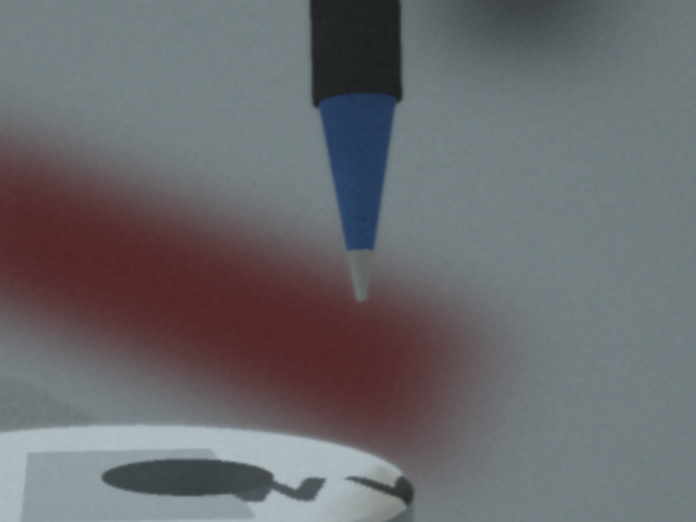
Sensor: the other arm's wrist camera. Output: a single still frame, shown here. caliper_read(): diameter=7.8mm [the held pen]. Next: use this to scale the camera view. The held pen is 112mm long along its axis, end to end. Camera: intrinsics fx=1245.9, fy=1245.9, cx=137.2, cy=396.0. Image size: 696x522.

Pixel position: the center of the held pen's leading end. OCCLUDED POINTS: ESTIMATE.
(361, 300)
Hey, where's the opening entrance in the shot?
(187, 476)
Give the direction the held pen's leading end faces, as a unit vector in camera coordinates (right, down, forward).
[0.02, 1.00, 0.01]
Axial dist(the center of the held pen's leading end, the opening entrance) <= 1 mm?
no
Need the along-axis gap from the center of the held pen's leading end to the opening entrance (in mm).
12 mm
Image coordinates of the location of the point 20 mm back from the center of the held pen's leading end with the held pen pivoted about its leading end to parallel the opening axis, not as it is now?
(366, 65)
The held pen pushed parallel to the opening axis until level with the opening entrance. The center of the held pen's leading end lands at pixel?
(358, 438)
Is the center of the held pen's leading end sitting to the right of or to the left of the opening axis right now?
right
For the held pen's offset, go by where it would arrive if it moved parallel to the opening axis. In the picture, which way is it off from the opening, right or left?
right
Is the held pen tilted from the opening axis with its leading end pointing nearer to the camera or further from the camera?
nearer
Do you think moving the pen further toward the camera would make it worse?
No
